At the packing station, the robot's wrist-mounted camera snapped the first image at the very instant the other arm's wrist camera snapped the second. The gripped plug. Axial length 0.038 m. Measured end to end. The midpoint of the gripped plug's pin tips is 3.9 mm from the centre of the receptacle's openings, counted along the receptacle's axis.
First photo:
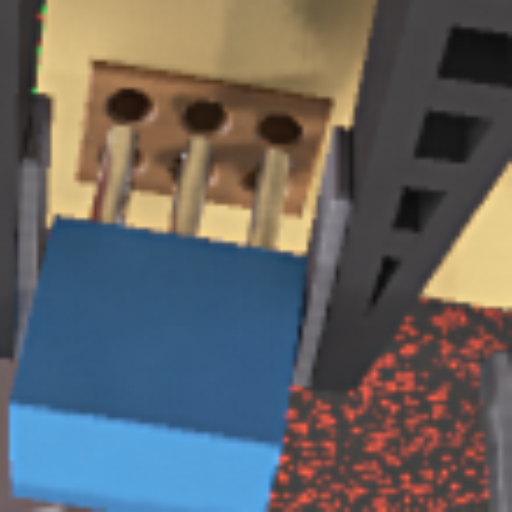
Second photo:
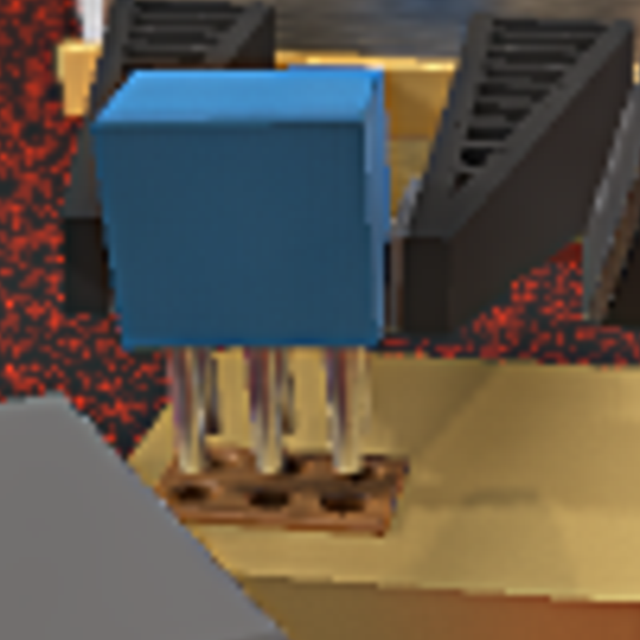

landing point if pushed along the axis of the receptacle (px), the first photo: (199, 146)
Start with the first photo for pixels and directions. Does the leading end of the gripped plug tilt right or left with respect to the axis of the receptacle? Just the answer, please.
right
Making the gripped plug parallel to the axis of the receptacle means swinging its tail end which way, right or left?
right
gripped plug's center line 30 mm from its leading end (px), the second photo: (249, 172)
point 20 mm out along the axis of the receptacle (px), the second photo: (273, 301)
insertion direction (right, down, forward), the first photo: [0.04, -0.85, 0.52]
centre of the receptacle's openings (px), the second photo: (278, 481)
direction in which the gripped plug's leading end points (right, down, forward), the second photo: [0.04, 0.87, 0.50]
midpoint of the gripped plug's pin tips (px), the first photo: (196, 171)
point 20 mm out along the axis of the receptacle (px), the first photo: (182, 283)
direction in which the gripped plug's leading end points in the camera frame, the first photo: [0.10, -0.88, 0.46]
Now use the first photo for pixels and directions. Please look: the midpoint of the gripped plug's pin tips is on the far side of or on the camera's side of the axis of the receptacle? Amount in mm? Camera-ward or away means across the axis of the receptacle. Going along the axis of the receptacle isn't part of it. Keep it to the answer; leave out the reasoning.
far side, 0.1 mm
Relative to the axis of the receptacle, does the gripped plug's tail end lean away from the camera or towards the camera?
away
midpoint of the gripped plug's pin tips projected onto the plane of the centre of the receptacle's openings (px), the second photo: (278, 481)
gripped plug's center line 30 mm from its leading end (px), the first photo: (152, 405)
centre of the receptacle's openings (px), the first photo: (199, 146)
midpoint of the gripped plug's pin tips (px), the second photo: (277, 447)
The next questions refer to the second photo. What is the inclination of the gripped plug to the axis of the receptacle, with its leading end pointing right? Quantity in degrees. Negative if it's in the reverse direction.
4
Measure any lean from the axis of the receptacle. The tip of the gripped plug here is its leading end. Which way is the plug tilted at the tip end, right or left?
Right
